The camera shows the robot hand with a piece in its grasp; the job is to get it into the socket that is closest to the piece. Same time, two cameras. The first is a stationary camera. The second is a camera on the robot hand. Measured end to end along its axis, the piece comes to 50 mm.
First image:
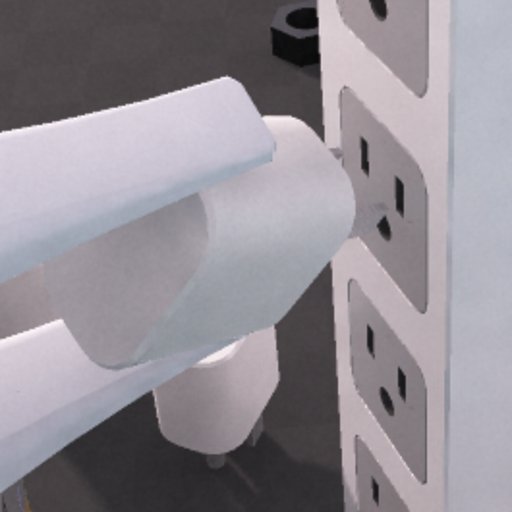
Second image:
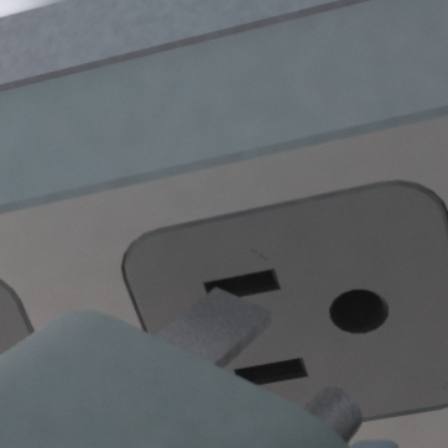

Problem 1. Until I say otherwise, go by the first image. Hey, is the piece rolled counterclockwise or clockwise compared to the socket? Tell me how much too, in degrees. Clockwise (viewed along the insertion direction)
clockwise, 18 degrees

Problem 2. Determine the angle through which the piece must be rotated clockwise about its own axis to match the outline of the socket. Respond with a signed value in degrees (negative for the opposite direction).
-18

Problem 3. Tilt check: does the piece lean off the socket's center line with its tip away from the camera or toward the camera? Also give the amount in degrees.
away, 35 degrees

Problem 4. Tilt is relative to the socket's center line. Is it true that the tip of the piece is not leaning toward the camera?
Yes

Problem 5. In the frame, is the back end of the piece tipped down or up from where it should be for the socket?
up

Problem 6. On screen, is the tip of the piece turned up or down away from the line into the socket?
down

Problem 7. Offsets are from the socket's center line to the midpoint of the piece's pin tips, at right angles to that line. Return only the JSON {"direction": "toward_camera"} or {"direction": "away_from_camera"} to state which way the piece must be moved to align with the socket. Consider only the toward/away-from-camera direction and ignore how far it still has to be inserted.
{"direction": "away_from_camera"}

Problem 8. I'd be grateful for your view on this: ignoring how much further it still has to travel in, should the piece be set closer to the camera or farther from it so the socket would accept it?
farther
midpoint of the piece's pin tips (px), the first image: (337, 211)
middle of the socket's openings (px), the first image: (382, 199)
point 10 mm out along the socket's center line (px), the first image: (330, 217)
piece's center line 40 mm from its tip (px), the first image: (171, 240)
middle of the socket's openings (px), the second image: (303, 321)
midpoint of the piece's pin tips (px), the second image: (283, 381)
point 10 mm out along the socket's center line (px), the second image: (316, 395)
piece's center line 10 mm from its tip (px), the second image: (234, 432)
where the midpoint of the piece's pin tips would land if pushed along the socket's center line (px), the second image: (274, 312)
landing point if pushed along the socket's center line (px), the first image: (387, 193)

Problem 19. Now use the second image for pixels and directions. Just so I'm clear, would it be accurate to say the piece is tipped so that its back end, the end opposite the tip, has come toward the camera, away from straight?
Yes

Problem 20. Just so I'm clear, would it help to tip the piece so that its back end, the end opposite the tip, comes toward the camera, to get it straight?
No
